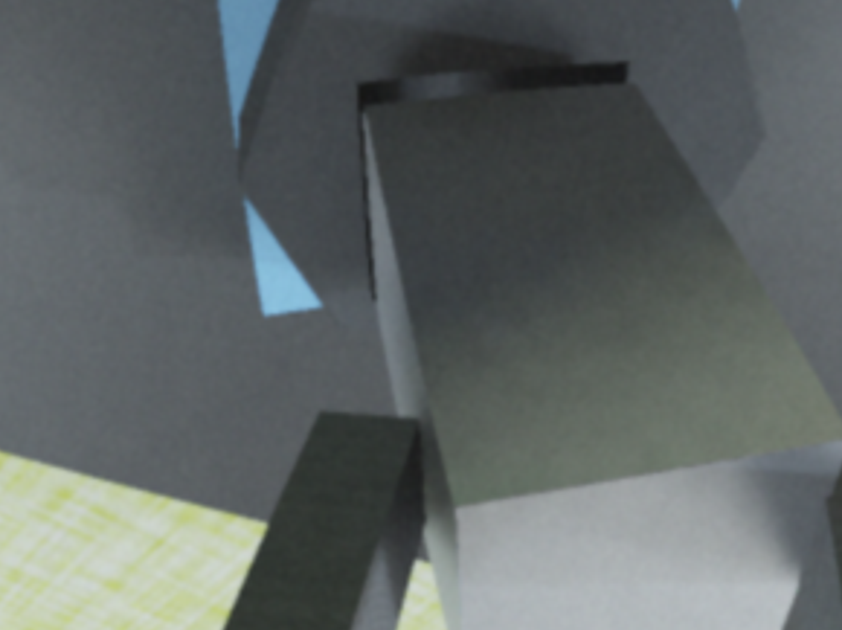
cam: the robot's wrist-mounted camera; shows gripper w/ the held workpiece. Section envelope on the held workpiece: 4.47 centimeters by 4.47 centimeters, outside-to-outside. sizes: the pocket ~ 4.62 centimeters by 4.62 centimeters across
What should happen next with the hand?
It's lined up and straight, so guide it straight in.
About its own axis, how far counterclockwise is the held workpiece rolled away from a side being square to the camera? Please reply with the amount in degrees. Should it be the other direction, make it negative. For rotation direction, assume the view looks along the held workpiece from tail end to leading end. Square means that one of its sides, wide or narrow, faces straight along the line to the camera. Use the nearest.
-17
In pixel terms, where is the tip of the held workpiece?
[499, 204]
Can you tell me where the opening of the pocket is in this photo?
[492, 184]
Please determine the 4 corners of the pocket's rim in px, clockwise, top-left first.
[356, 82], [629, 61], [606, 271], [371, 300]
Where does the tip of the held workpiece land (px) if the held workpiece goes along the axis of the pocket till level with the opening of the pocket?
[492, 184]
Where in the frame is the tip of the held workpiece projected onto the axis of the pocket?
[500, 204]
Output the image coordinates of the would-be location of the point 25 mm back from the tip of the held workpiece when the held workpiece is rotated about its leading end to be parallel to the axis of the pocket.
[531, 294]
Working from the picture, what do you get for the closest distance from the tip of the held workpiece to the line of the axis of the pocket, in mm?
0.1
